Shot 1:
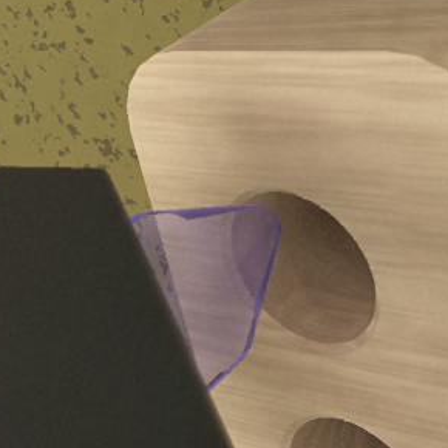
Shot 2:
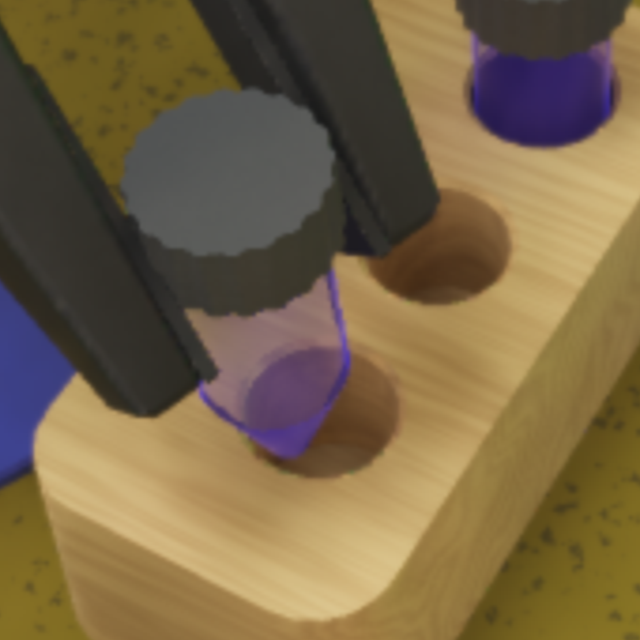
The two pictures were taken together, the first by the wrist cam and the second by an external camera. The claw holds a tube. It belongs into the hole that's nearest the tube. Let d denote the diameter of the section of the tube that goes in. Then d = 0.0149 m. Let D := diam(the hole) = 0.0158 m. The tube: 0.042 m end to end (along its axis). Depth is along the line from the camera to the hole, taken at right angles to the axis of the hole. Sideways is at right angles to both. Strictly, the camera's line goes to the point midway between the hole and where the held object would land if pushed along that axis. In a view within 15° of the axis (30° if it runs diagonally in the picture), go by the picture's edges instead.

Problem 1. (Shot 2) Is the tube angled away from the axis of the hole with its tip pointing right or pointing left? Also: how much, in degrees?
right, 3 degrees
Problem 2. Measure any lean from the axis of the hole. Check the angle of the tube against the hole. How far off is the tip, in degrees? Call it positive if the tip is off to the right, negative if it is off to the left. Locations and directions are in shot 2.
+3°
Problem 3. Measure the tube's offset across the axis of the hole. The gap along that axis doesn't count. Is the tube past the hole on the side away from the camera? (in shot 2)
No
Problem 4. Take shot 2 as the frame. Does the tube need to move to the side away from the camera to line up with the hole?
Yes
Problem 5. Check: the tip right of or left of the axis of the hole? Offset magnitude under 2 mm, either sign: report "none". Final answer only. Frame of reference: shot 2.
left
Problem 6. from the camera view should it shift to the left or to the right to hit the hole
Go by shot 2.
to the right
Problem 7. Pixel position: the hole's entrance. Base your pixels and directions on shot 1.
x=295, y=272
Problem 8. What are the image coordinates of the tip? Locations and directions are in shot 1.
x=263, y=222
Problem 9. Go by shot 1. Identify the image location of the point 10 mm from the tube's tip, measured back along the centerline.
x=202, y=273
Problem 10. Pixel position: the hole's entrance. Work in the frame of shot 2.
x=320, y=407
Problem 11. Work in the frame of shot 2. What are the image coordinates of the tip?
x=289, y=442
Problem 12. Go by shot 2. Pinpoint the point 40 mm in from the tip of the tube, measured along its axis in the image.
x=230, y=187
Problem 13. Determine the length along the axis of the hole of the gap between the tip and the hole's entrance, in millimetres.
2 mm
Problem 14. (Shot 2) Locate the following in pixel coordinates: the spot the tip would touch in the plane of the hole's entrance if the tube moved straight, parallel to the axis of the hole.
x=290, y=454
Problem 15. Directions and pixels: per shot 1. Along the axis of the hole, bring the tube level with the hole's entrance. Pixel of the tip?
x=276, y=211
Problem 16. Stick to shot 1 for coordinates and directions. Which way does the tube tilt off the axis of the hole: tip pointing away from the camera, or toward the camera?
away
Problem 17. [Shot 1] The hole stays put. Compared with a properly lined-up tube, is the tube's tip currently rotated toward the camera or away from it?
The tip is rotated 3° away from the camera.
